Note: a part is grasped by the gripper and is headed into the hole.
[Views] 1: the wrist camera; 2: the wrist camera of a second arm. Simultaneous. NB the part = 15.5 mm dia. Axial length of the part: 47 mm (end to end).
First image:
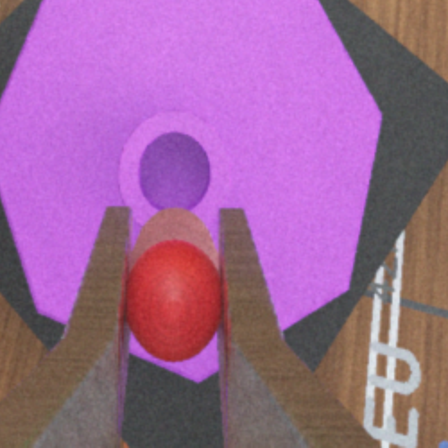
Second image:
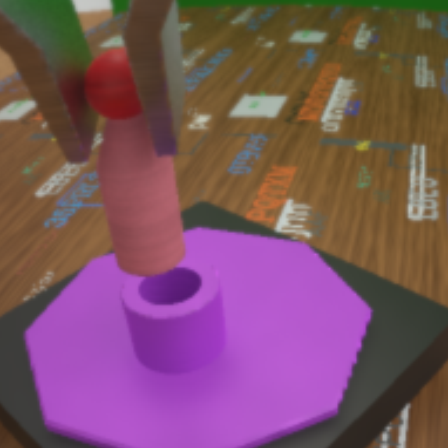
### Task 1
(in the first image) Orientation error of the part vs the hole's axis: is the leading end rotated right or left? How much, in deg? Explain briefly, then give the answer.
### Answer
Leading end at x=174, y=253
30 mm back along its center line: x=174, y=284
If it were straight, that would be at x=174, y=284
The difference has a component of 0.0 px right
At about 6.52 px/mm, that's 0.0 / 6.52 = 0.0 mm
Its back end leans asin(0.0 / 30) = 0° that way
So: 0 degrees
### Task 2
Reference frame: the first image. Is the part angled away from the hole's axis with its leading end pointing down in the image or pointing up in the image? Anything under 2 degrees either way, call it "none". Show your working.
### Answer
Leading end at x=174, y=253
30 mm back along its center line: x=174, y=284
If it were straight, that would be at x=174, y=284
The difference has a component of 0.1 px down in the image
At about 7.88 px/mm, that's 0.1 / 7.88 = 0.0 mm
Its back end leans asin(0.0 / 30) = 0° that way
So: none
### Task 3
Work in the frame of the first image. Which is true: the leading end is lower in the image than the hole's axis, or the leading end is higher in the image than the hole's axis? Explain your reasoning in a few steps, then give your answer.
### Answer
Leading end at x=174, y=253, hole at x=174, y=172
Gap along the axis ≈ 17.4 mm
Pushed straight in, it lands at x=174, y=241
Its miss has a component of 68.9 px down in the image
Scale that way ≈ 5.26 px/mm
Offset = 68.9 / 5.26 = 13.1 mm
So: Lower
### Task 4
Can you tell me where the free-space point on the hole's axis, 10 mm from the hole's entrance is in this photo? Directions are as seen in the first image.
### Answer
x=174, y=174
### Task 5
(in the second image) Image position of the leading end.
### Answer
x=151, y=257
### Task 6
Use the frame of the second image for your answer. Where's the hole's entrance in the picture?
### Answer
x=169, y=285
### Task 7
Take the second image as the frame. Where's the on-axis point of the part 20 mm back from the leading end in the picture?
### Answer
x=136, y=176
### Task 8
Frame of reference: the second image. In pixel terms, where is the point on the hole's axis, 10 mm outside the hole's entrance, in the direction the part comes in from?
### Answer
x=164, y=252
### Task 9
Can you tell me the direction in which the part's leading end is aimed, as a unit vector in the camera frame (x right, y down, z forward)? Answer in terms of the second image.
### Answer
[0.08, 0.76, 0.65]
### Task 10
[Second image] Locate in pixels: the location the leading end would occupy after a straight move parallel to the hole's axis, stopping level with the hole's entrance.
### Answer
x=163, y=318
